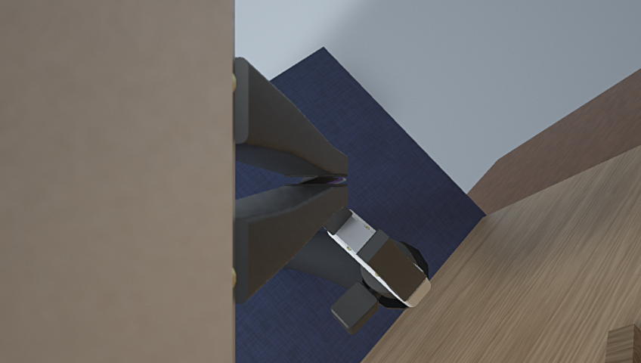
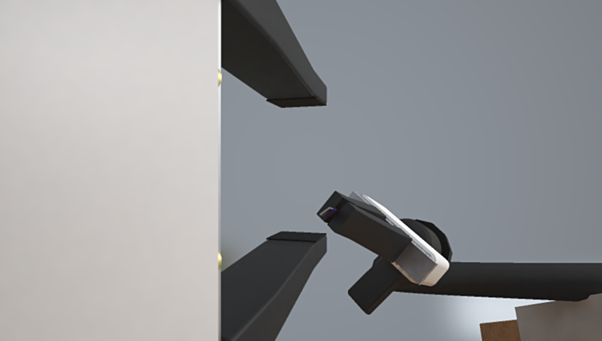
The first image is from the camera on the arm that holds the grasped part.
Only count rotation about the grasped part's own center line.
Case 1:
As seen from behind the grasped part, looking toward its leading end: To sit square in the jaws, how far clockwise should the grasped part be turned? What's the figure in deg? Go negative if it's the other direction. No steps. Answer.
+18
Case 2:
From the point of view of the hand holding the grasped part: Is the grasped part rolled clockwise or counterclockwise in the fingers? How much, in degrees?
18° counterclockwise
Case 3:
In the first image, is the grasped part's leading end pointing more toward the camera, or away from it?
away
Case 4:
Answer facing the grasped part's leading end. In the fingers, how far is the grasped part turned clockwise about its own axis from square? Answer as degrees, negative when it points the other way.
+18
